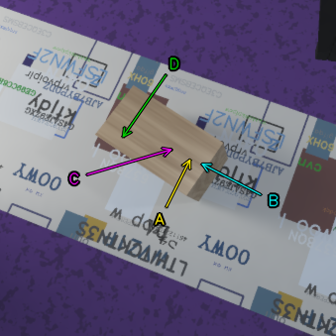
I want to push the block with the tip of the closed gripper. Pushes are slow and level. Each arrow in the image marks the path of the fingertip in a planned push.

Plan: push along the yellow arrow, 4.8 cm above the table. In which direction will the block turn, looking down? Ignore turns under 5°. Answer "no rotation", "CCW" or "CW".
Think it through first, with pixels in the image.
The push goes from (166, 206) to (189, 160).
In the image, it goes mostly up.
The center of mass is at (168, 147). Projected to the push's height, it's at (162, 142).
The push's line passes right of the center of mass.
Pushing up, right of the center of mass, turns it counterclockwise.
Answer: CCW
